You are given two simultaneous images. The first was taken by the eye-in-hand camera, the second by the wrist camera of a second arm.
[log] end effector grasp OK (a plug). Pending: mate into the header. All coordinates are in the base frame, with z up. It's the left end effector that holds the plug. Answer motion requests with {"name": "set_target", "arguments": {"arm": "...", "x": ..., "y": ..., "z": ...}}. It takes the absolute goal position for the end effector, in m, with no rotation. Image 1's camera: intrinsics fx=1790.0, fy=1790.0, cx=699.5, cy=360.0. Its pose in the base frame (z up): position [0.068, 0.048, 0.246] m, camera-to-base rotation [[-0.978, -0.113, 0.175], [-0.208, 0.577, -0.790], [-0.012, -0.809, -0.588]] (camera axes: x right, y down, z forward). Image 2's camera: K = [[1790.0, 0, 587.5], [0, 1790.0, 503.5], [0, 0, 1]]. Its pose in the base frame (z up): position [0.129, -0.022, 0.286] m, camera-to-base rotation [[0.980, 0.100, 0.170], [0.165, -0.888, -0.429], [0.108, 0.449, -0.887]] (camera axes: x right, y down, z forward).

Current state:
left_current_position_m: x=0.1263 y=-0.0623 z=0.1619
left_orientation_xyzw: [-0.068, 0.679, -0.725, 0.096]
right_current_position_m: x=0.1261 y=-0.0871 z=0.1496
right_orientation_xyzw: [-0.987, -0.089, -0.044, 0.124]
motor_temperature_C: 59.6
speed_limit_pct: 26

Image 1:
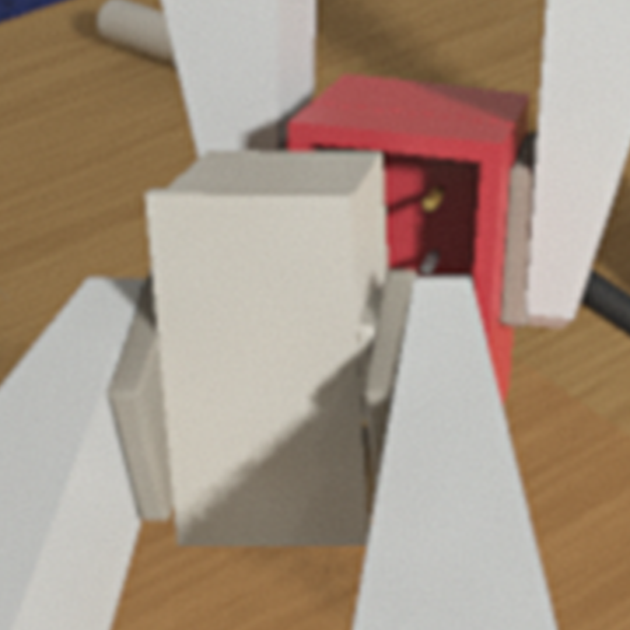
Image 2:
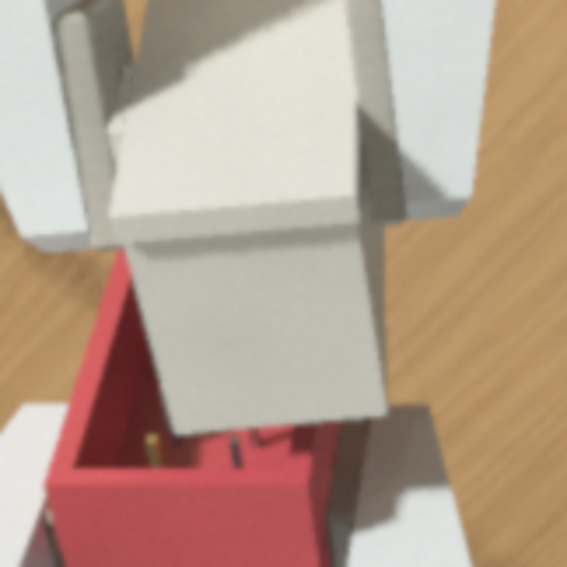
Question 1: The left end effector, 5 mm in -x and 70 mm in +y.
{"name": "set_target", "arguments": {"arm": "left", "x": 0.1213, "y": 0.0077, "z": 0.1619}}
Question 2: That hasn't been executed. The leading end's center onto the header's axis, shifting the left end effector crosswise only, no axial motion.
{"name": "set_target", "arguments": {"arm": "left", "x": 0.1199, "y": -0.0632, "z": 0.1608}}
